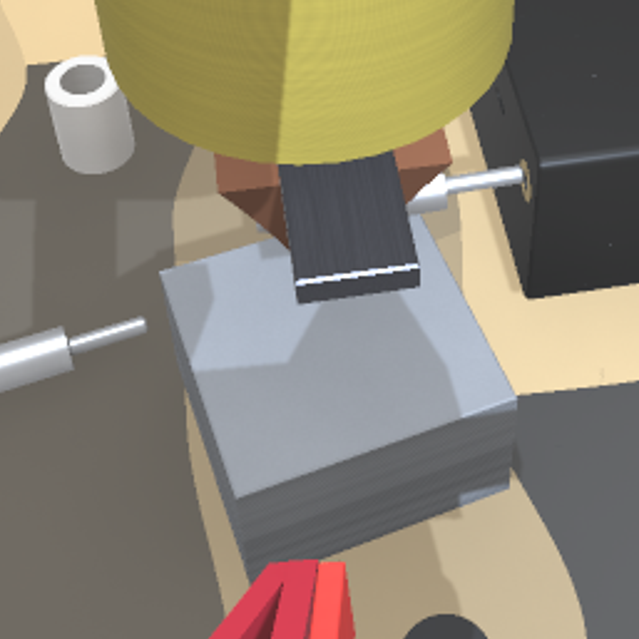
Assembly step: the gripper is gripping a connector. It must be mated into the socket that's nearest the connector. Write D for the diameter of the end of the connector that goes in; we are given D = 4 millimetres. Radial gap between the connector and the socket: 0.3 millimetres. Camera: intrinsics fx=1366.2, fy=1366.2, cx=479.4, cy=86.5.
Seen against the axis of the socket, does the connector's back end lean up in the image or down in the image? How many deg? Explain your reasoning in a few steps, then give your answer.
Tip at (522, 173)
20 mm back along its center line: (434, 188)
If it were straight, that would be at (433, 185)
The difference has a component of 2.6 px down in the image
At about 4.55 px/mm, that's 2.6 / 4.55 = 0.6 mm
Its back end leans asin(0.6 / 20) = 2° that way, so its tip points up in the image
Answer: down, 2 degrees
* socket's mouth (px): (525, 180)
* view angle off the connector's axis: 80 degrees
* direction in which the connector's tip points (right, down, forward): [0.98, -0.15, 0.15]
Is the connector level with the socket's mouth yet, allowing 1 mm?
yes
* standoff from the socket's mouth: 0.2 mm
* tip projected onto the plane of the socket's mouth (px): (523, 173)
